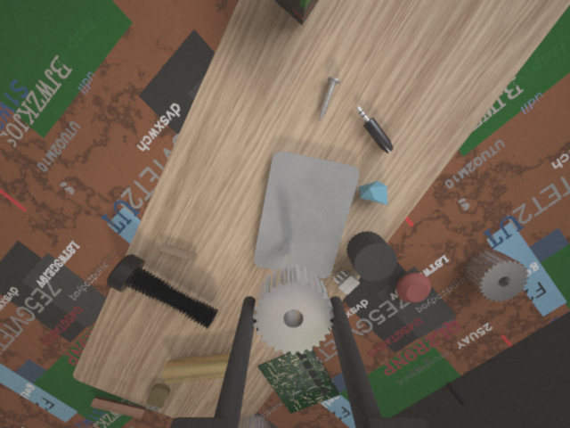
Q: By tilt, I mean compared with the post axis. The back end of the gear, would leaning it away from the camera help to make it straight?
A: Yes
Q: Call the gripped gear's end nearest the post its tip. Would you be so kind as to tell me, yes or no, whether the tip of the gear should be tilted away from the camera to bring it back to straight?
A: No
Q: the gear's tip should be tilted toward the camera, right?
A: yes
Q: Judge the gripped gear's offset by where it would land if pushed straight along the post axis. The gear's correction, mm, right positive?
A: -1 mm
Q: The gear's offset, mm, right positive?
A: 1 mm
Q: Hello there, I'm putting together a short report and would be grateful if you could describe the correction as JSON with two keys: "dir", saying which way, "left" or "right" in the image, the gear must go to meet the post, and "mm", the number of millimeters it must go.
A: {"dir": "left", "mm": 1}
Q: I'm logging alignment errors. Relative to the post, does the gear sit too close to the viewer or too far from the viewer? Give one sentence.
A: It sits too far from the viewer.
